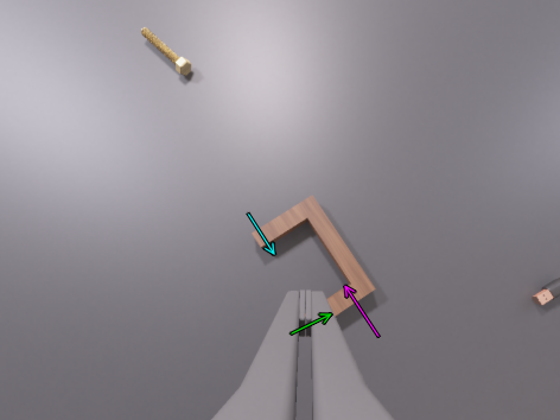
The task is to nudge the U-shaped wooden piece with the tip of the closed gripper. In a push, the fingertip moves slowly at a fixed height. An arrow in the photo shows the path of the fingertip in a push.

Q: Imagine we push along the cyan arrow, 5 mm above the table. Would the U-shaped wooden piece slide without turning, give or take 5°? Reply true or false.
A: false

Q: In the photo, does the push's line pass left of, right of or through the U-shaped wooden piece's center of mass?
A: Left of it

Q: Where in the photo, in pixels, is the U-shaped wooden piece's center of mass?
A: (320, 256)
